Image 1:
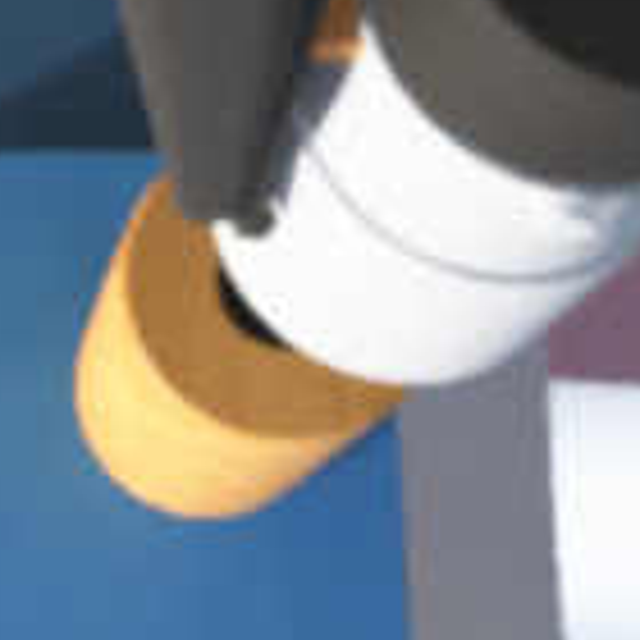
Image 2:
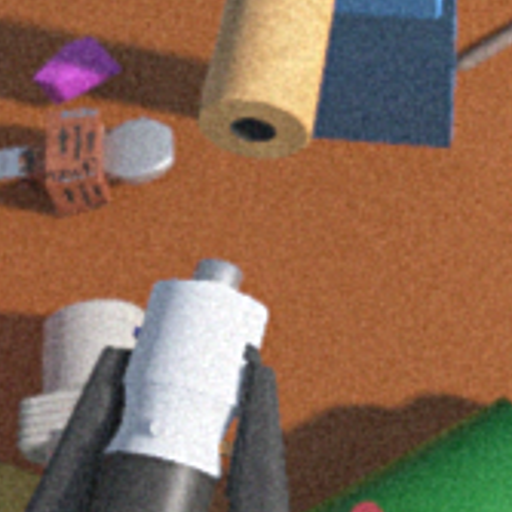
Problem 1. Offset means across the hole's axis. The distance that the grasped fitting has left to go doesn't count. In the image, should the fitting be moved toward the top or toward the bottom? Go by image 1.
Top
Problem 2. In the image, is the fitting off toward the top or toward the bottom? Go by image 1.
Bottom
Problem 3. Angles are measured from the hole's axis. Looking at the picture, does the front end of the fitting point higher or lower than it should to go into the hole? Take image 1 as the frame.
lower
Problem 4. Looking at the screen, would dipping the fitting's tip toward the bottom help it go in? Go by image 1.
No
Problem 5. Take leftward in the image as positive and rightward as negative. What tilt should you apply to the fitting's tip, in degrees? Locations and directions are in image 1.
-5.7°
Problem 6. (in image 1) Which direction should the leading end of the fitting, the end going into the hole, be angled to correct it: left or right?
right
